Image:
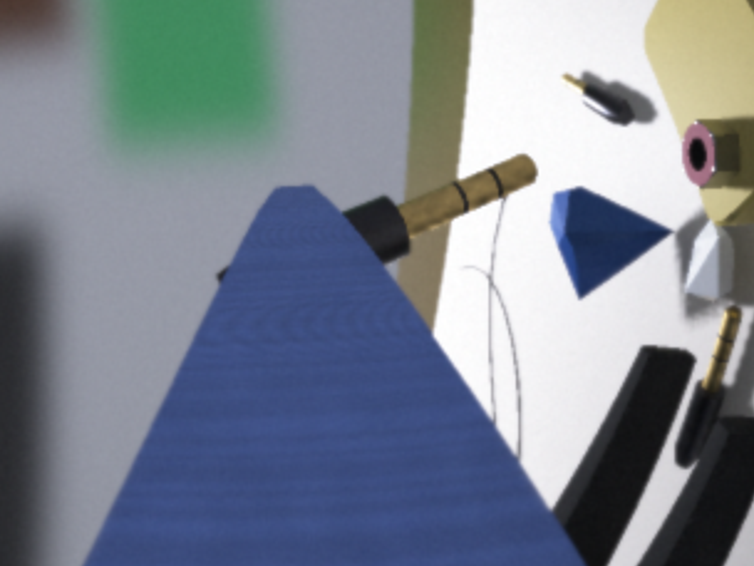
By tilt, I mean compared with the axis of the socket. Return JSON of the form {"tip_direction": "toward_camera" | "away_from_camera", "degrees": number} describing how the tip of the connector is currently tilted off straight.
{"tip_direction": "away_from_camera", "degrees": 11}
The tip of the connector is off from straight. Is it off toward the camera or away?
away
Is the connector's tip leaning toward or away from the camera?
It's leaning away from the camera.
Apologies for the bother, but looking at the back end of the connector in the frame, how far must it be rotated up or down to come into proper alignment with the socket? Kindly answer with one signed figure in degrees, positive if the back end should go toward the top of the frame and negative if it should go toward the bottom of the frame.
+17°
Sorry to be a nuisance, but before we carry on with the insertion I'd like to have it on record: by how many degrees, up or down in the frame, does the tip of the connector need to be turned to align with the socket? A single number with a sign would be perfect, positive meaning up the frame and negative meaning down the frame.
-17°
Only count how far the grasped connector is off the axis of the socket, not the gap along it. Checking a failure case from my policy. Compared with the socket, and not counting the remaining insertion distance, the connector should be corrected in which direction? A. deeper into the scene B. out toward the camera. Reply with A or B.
A
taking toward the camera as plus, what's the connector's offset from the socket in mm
+2.5 mm
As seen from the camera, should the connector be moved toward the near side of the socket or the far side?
far
